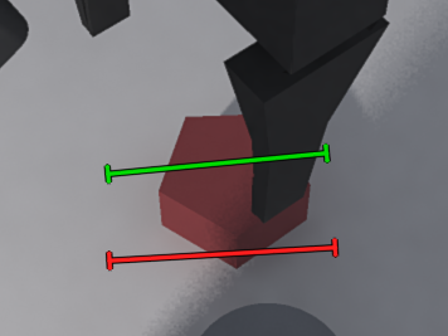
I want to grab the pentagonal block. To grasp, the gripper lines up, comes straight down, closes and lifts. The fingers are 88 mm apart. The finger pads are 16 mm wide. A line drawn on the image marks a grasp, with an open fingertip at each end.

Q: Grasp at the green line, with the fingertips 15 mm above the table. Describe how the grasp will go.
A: It's held firmly, and lifts cleanly.
